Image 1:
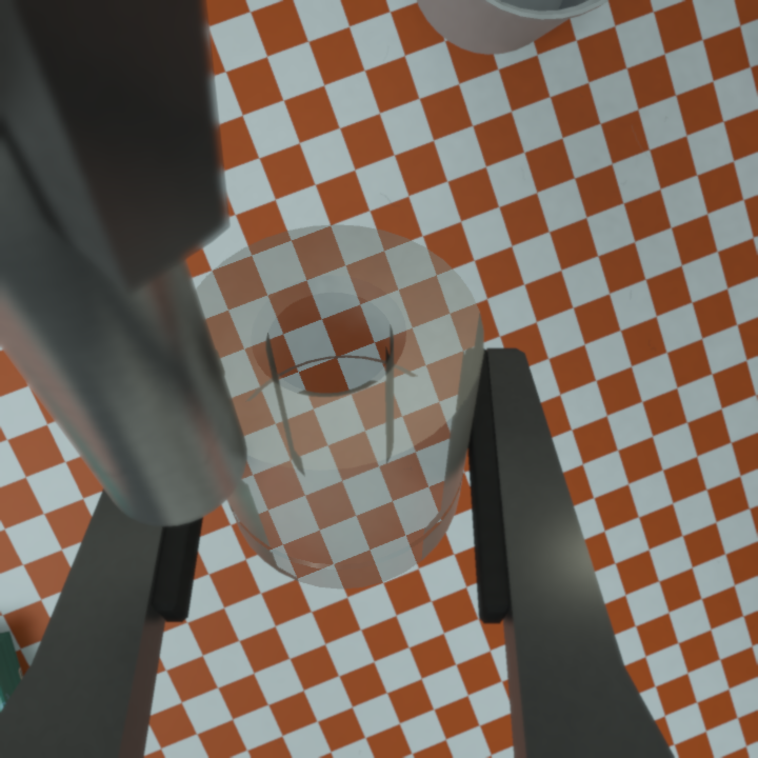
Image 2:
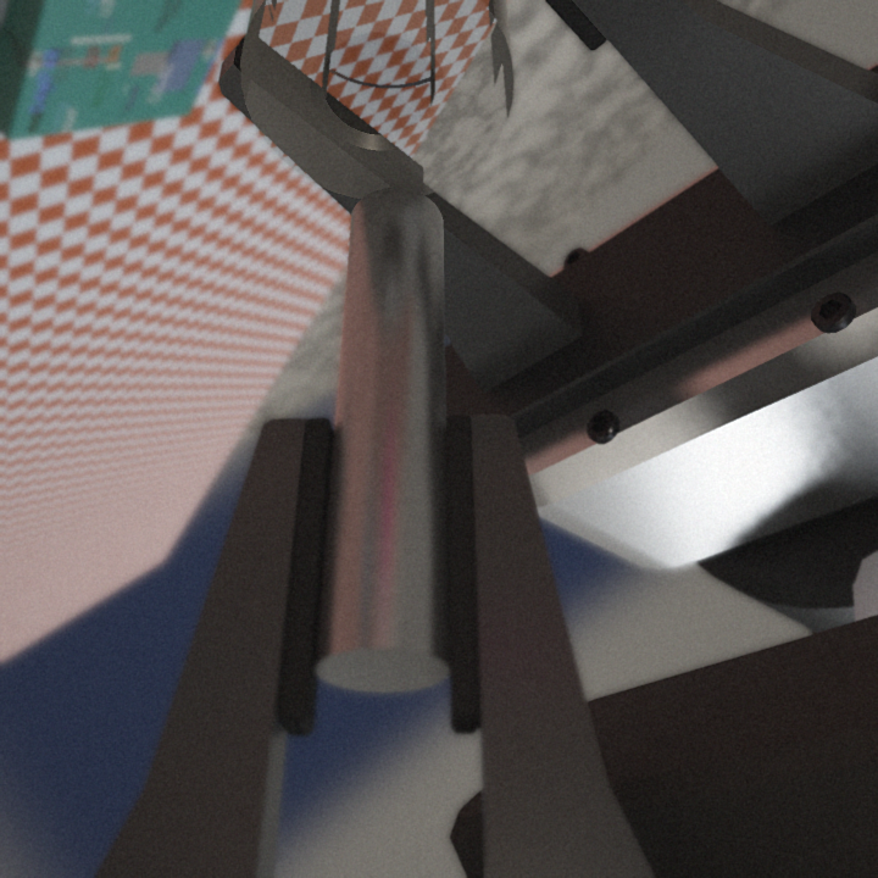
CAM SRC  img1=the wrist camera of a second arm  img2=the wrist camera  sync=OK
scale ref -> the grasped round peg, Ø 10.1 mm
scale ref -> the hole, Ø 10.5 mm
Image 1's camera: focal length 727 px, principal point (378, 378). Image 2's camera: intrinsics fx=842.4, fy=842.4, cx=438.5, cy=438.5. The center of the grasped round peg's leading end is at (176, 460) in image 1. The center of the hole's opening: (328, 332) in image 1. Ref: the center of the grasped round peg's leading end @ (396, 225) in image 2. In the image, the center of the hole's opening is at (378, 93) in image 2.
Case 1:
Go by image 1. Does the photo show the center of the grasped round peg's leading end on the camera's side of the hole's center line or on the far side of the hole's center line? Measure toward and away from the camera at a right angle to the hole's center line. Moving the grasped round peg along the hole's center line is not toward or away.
Camera's side

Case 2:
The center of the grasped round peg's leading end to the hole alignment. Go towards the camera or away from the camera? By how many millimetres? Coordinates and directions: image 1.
8.0 mm away

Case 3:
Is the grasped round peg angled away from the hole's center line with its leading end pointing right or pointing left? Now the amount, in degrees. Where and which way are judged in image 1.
0.0 degrees

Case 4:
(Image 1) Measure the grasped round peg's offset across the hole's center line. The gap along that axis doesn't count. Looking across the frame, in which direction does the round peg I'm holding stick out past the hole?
To the left.
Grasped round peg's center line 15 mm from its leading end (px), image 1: (110, 329)
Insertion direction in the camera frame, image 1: [0.02, 0.57, 0.82]
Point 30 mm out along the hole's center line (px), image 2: (364, 340)
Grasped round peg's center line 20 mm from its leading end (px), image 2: (392, 370)
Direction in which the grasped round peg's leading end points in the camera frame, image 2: [-0.01, -0.83, 0.56]
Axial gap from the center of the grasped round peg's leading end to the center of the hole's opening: 0.2 mm
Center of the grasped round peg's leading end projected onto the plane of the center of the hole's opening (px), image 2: (396, 224)
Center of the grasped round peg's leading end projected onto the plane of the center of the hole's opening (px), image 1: (177, 461)
